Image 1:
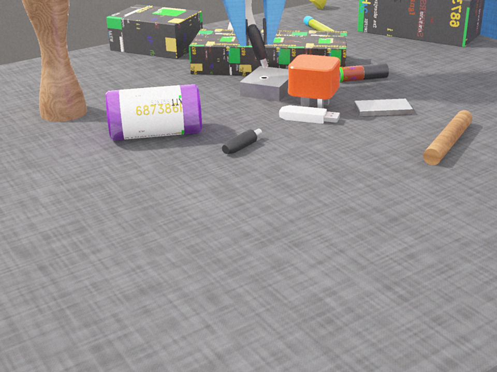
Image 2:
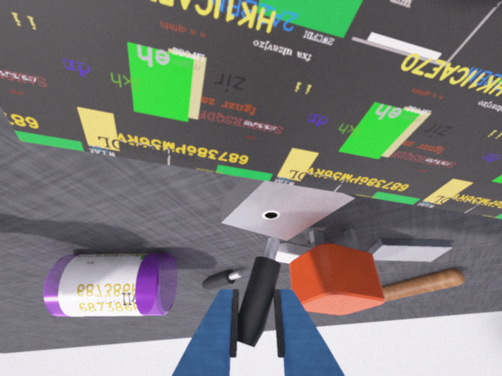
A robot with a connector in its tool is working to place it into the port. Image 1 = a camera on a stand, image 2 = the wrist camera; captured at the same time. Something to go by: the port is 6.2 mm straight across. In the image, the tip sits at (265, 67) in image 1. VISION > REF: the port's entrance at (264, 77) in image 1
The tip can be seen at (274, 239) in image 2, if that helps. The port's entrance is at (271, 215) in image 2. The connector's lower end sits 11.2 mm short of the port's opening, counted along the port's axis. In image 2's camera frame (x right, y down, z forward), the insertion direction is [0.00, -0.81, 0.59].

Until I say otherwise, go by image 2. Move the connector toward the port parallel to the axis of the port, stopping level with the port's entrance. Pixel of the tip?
(273, 217)
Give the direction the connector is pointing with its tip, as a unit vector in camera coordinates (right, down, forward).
[0.30, -0.82, 0.49]
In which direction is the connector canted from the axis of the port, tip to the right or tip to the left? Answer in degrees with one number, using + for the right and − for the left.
18
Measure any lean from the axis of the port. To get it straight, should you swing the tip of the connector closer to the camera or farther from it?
farther
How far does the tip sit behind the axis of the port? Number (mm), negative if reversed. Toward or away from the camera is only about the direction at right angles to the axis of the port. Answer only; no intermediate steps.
2.3
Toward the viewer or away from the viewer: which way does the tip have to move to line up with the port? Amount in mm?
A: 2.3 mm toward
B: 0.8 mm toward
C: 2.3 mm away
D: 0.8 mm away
A
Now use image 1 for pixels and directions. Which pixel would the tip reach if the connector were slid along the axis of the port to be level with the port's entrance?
(265, 78)
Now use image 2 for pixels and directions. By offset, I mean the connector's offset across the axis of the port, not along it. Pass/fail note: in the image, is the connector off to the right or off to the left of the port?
Off to the right
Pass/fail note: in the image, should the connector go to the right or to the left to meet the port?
To the left
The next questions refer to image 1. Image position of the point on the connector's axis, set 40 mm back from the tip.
(252, 29)
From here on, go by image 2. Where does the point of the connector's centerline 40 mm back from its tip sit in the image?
(248, 333)
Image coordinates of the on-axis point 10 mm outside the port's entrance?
(272, 234)
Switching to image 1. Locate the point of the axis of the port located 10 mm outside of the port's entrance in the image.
(263, 67)
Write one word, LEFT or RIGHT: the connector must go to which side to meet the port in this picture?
LEFT
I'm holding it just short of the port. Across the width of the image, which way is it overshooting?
To the right.
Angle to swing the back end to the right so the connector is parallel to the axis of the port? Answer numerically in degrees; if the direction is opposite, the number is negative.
16
